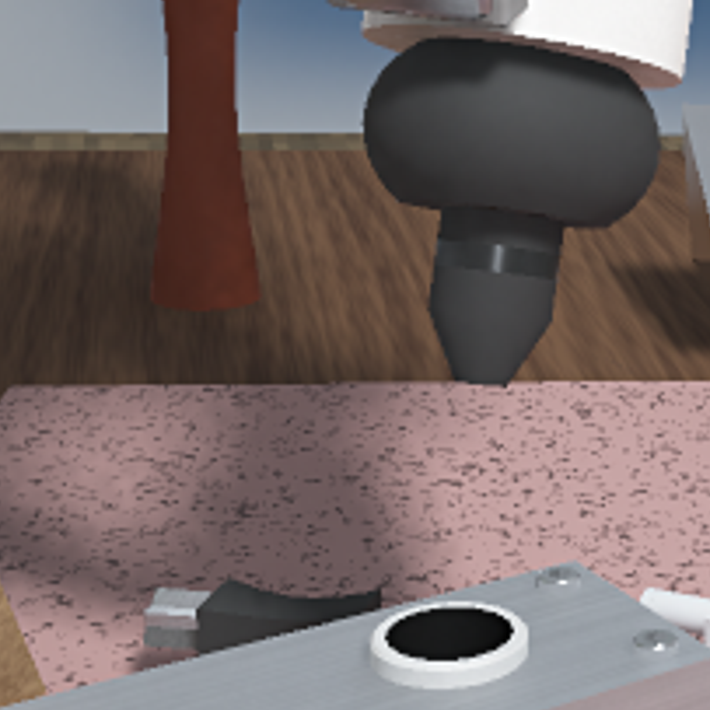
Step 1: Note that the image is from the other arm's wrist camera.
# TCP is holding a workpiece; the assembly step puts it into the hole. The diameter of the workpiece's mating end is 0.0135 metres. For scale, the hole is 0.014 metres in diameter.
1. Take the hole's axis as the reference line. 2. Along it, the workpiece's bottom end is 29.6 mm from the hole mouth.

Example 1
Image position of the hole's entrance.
(450, 633)
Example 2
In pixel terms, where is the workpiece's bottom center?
(480, 384)
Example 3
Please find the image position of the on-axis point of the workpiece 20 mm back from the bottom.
(504, 211)
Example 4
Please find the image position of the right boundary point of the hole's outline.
(513, 629)
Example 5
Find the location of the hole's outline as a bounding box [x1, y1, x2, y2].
[385, 606, 513, 661]
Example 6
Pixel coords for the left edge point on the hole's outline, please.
(385, 636)
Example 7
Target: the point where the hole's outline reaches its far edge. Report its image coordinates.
(450, 606)
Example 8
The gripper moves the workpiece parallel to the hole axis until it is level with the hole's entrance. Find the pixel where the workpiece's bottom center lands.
(476, 623)
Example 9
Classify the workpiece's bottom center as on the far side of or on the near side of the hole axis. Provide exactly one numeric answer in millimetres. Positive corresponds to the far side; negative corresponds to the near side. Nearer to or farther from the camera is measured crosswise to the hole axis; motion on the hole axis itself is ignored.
+2.3
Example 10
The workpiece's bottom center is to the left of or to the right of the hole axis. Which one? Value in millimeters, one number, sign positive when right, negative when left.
+2.9
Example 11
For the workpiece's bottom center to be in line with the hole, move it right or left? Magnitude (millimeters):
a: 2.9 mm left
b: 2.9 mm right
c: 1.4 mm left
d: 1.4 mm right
a
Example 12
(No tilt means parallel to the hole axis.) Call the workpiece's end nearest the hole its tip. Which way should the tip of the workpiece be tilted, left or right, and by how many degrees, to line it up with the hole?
Right, 7 degrees
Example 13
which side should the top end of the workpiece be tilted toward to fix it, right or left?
left
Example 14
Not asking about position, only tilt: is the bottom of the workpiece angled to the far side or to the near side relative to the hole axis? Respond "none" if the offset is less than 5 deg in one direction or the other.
near side
